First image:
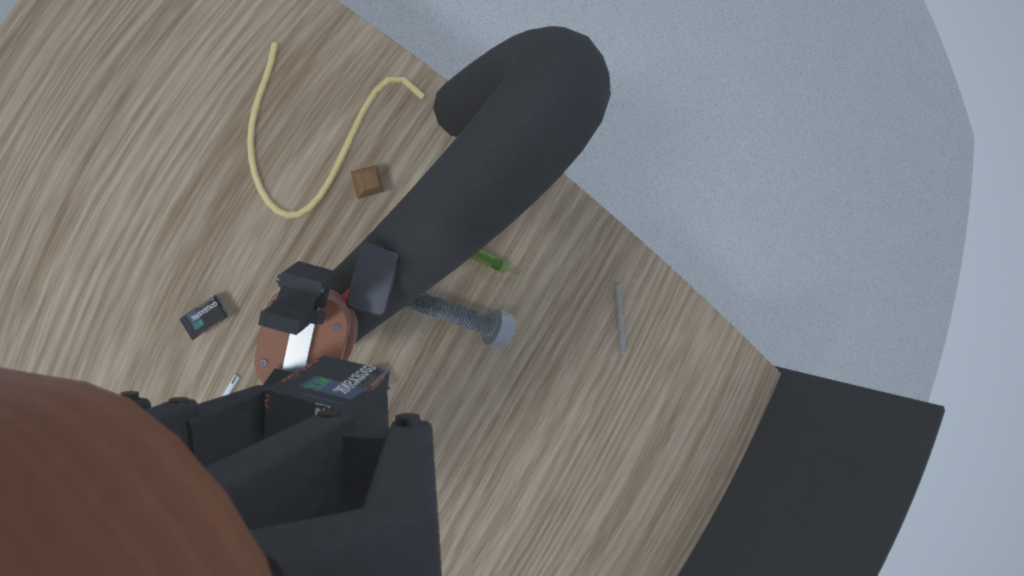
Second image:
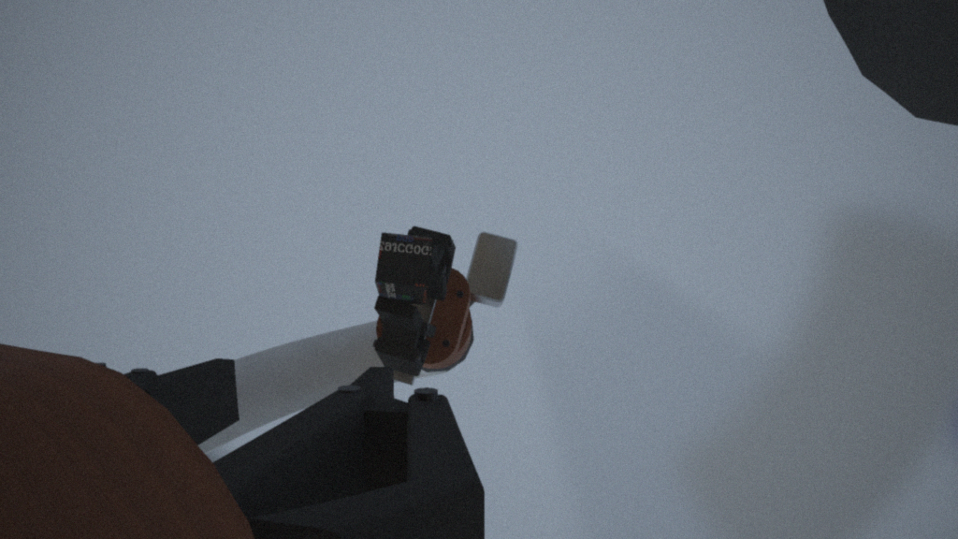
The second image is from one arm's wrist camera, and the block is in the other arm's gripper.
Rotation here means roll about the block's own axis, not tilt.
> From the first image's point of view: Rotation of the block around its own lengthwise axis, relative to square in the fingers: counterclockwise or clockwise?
Clockwise
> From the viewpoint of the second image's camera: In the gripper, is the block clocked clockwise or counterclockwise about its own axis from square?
Counterclockwise
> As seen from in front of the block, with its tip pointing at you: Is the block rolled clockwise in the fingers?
No
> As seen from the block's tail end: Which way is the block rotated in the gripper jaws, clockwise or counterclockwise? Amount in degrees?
10.6° clockwise
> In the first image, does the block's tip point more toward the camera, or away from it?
Away
